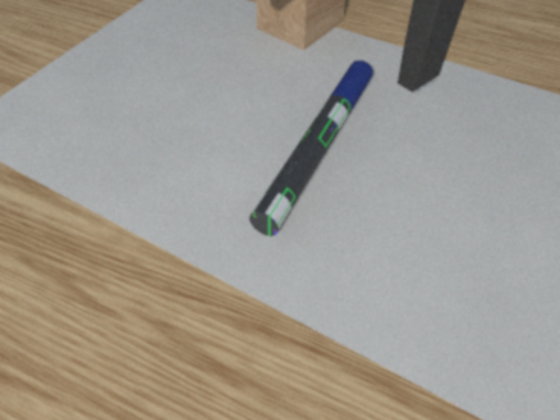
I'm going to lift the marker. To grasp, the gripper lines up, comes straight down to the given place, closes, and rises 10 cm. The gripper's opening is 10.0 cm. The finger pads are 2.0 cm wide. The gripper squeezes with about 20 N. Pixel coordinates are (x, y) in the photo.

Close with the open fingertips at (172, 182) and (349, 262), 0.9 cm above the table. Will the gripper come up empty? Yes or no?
No
